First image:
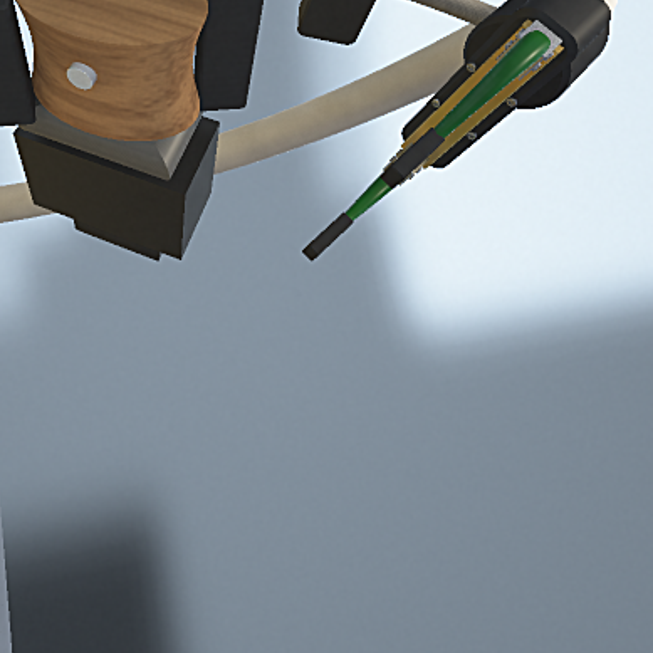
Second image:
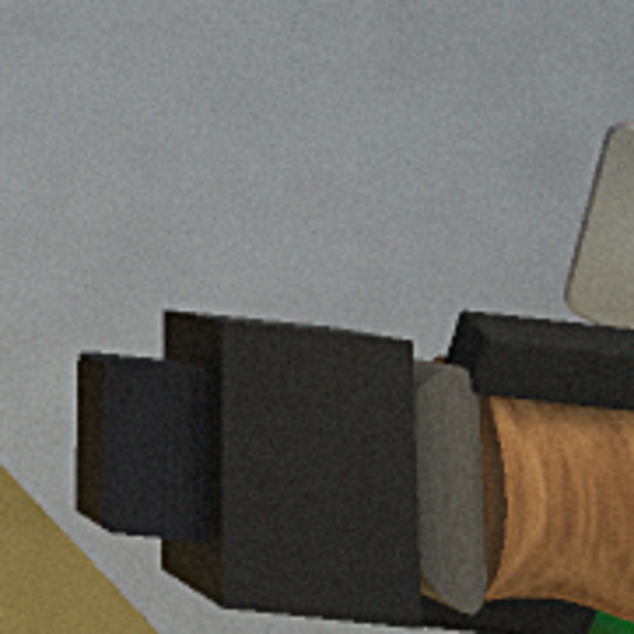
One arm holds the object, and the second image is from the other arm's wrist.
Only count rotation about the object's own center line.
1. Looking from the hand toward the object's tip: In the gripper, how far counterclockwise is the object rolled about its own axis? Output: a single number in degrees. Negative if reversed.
-29

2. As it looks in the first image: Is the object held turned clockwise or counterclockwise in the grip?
clockwise

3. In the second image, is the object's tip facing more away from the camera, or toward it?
toward

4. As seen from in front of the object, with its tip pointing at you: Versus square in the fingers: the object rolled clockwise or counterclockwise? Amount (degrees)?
counterclockwise, 29°

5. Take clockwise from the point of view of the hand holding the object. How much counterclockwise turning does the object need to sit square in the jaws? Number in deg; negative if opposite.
+29
